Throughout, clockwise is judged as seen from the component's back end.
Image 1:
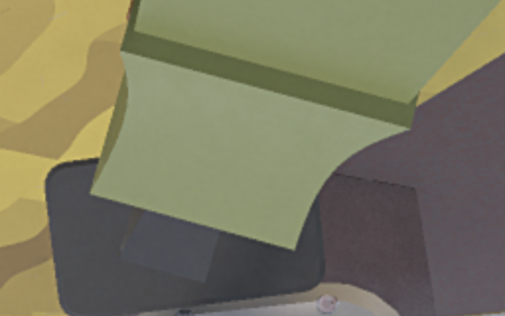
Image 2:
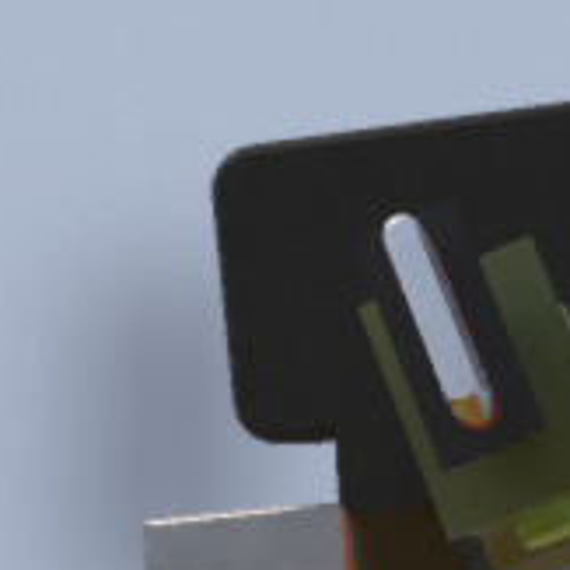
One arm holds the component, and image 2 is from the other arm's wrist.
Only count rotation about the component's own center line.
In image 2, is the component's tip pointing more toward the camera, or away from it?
Toward
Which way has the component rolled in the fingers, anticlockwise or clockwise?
Clockwise
